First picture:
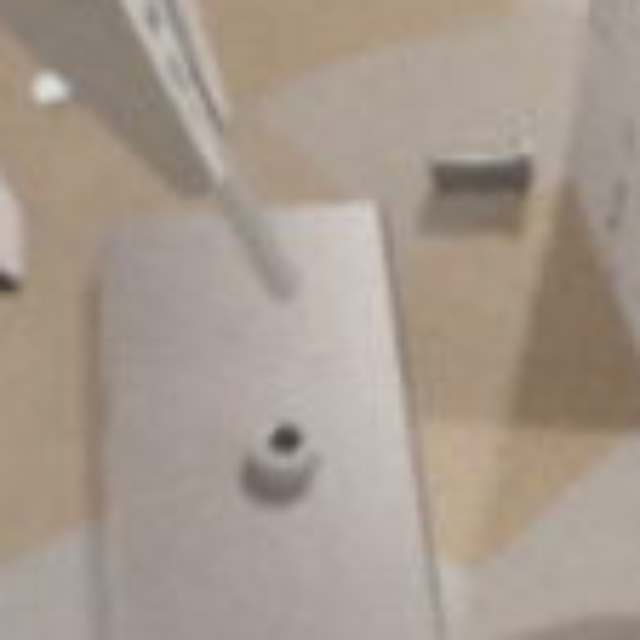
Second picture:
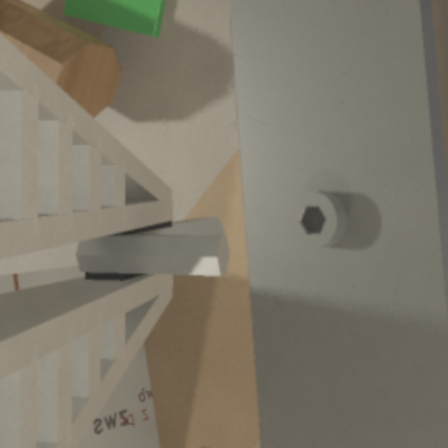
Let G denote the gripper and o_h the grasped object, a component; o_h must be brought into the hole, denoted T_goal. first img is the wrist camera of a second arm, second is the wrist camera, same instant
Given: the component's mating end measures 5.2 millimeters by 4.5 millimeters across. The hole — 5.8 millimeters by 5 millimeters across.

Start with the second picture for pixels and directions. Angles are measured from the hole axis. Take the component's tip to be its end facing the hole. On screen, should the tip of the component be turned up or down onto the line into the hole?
down
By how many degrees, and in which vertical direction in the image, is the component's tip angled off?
2° up
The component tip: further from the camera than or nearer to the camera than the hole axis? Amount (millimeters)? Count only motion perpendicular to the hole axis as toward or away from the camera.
0 mm
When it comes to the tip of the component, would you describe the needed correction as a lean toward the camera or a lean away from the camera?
Toward
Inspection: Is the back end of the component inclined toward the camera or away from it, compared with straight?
The back end is inclined 20° toward the camera.
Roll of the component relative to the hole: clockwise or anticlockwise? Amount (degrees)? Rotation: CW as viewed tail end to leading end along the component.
Clockwise, 5°
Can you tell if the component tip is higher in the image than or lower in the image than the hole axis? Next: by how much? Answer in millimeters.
0 mm
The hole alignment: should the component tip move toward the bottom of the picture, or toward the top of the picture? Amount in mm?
0 mm
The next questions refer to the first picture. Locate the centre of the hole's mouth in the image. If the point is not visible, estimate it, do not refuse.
(284, 438)
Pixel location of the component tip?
(285, 291)
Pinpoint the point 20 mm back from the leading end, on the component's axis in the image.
(231, 193)
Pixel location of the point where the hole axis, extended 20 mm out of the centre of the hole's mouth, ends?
(284, 349)
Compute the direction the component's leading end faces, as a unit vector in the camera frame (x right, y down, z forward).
[0.37, 0.57, 0.73]
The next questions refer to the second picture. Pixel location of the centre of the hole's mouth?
(312, 219)
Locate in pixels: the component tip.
(211, 230)
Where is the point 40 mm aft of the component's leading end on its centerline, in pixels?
(115, 250)
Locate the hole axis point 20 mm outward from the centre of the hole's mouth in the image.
(253, 225)
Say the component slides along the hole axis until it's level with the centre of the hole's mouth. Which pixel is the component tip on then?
(311, 220)
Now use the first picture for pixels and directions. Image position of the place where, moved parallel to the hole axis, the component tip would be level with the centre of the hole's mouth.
(285, 438)
